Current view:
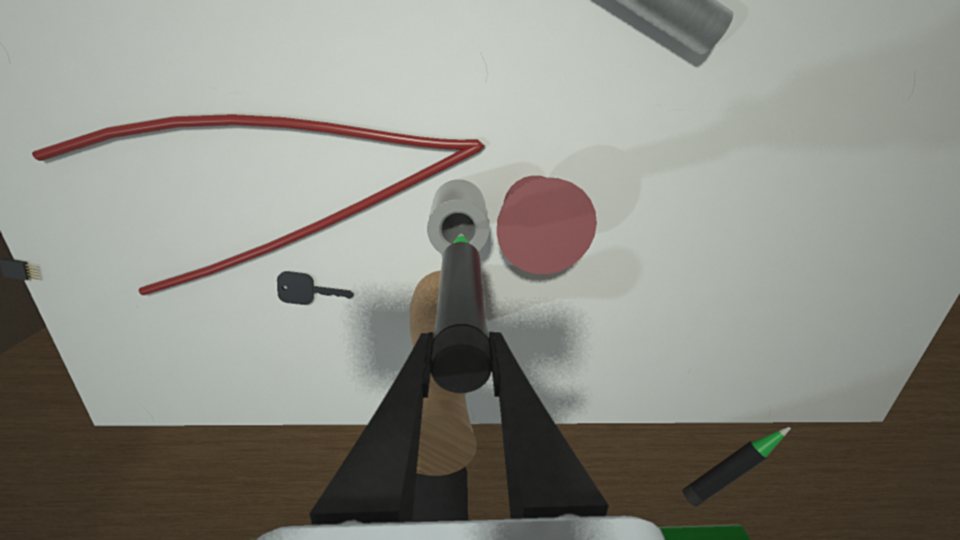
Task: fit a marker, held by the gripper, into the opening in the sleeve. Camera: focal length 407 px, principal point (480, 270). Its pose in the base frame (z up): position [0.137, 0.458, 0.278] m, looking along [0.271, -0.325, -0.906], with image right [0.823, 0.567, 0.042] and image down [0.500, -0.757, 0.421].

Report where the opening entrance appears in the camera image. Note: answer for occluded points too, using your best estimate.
(458, 230)
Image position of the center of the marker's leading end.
(461, 235)
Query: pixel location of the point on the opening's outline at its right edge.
(475, 230)
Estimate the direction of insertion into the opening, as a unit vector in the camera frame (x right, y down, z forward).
[-0.04, -0.42, 0.91]
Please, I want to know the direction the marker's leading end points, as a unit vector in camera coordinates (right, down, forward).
[-0.04, -0.42, 0.91]
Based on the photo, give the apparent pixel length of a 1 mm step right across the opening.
1.7
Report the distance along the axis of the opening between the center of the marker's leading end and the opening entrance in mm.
8.1 mm
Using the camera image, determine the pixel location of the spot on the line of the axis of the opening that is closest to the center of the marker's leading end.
(458, 234)
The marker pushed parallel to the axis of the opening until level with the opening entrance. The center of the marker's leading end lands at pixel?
(461, 230)
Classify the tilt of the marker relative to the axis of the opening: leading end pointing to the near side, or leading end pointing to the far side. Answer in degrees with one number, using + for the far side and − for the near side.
0
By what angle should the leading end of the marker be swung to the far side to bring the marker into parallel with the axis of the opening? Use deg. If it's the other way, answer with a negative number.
0
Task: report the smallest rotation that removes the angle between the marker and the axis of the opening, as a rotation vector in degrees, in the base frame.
[0, 0, 0]
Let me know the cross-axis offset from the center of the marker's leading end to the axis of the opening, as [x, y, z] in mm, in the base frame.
[-1.4, -0.8, 0.0]
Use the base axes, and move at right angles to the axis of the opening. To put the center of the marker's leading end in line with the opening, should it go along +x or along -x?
-x
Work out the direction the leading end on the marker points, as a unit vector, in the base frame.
[0.00, 0.00, -1.00]
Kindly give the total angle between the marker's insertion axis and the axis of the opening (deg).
0°
